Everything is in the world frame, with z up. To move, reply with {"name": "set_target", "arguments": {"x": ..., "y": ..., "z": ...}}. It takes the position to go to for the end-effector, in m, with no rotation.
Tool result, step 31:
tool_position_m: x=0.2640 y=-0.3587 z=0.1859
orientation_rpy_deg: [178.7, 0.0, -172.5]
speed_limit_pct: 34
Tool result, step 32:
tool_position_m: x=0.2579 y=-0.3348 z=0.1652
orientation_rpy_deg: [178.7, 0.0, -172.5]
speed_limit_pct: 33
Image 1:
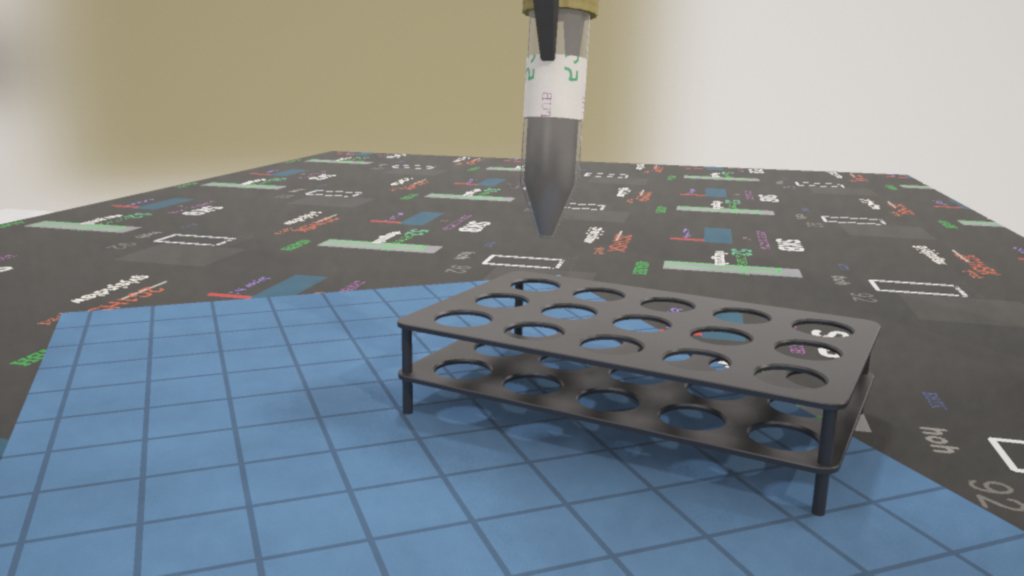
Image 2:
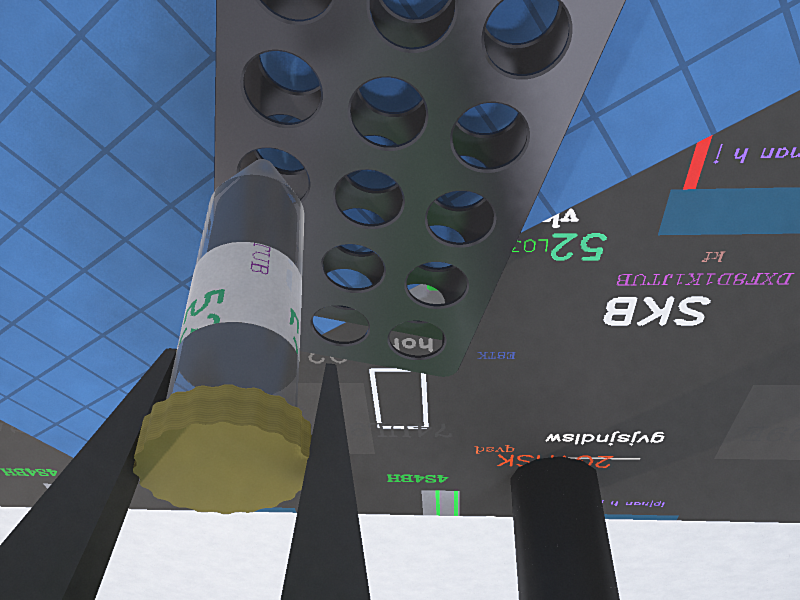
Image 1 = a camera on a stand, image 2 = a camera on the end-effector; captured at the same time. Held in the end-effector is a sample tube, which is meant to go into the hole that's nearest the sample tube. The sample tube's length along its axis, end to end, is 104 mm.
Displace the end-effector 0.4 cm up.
{"name": "set_target", "arguments": {"x": 0.2579, "y": -0.3348, "z": 0.1692}}
